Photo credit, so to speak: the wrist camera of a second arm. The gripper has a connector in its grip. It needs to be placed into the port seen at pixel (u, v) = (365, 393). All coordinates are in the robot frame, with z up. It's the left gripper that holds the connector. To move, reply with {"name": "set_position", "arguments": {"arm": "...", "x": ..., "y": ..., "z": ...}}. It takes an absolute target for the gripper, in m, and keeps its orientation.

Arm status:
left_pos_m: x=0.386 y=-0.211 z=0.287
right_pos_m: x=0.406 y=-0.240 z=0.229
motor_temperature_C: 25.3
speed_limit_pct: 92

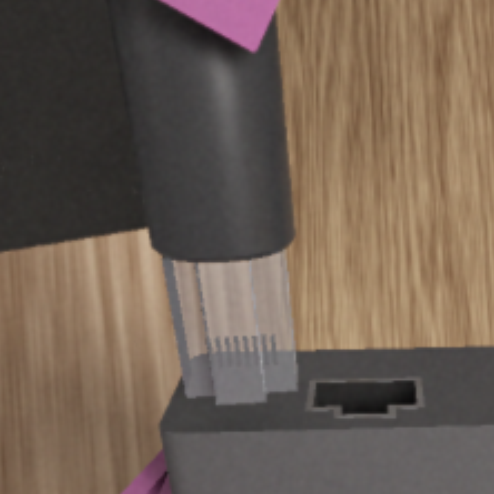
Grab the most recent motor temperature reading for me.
25.3 C
